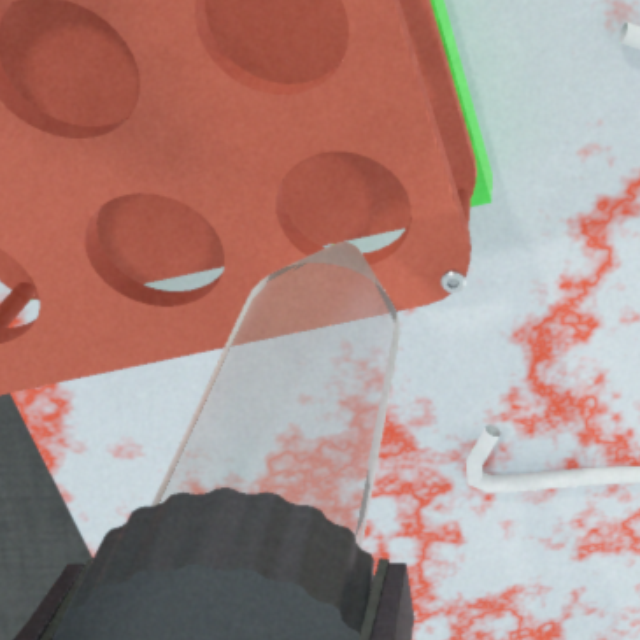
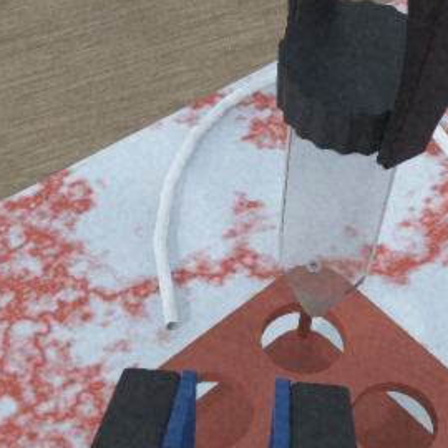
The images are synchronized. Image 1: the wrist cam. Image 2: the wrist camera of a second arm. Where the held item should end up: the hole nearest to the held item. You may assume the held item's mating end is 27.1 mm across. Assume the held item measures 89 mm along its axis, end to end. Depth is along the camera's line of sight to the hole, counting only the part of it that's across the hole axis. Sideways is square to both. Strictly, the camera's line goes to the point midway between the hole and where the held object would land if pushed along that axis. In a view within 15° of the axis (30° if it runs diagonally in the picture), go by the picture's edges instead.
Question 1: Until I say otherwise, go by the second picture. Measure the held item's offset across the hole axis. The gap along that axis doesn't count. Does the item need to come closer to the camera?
Yes.
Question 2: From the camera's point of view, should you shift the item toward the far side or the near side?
The near side
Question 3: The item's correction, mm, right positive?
-2.2 mm
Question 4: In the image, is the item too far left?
No
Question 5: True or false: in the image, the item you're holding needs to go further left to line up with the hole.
True
